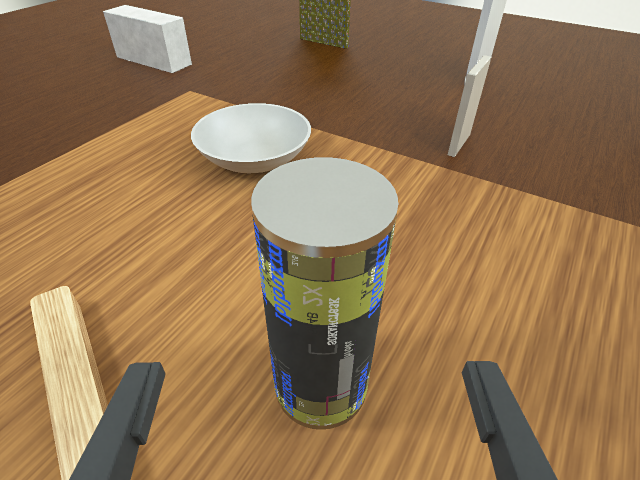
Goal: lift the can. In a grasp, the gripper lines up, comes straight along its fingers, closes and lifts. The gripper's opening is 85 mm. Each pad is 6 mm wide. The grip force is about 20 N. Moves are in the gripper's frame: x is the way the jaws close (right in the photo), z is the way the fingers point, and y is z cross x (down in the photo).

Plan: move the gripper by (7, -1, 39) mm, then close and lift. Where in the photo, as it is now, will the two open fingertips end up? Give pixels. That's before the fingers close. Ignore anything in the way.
(212, 263) and (455, 263)

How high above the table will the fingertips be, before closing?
120 mm

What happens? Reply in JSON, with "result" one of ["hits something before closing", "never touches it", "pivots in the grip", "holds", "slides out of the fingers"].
{"result": "slides out of the fingers"}

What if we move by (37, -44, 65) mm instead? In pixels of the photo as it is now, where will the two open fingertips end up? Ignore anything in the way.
(296, 115) and (555, 116)

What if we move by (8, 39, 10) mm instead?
(219, 400) and (453, 399)
